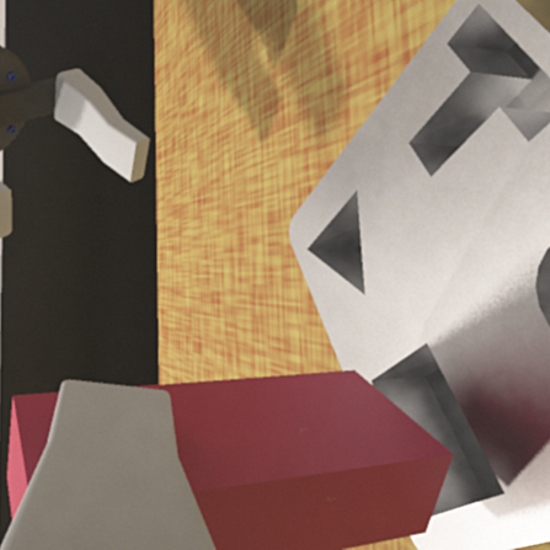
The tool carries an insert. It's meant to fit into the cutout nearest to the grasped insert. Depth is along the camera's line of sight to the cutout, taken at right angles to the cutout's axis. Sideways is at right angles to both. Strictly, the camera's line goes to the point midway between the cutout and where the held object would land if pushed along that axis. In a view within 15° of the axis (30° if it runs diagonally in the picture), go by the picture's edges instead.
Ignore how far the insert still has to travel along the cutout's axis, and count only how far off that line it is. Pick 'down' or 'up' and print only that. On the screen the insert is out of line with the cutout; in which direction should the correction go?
up
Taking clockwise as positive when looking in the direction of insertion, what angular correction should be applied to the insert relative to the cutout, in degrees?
34°
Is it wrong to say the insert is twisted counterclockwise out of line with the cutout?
No
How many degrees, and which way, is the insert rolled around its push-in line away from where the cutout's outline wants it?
34° counterclockwise.
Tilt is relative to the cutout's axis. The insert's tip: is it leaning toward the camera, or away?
away
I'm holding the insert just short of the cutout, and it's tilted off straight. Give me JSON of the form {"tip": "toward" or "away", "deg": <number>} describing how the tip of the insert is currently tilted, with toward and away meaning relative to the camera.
{"tip": "away", "deg": 2}
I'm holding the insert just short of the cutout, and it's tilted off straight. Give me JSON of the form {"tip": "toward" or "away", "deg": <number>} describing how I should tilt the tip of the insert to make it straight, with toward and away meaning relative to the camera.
{"tip": "toward", "deg": 2}
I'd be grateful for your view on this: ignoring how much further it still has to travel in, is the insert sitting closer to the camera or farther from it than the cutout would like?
closer
